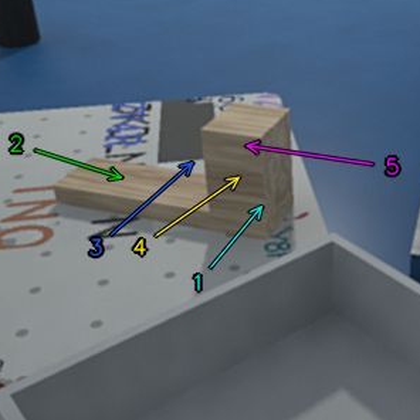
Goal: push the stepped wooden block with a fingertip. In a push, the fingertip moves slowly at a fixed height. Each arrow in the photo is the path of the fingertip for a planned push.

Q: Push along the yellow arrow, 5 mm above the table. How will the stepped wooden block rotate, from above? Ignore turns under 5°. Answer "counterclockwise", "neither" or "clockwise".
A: clockwise
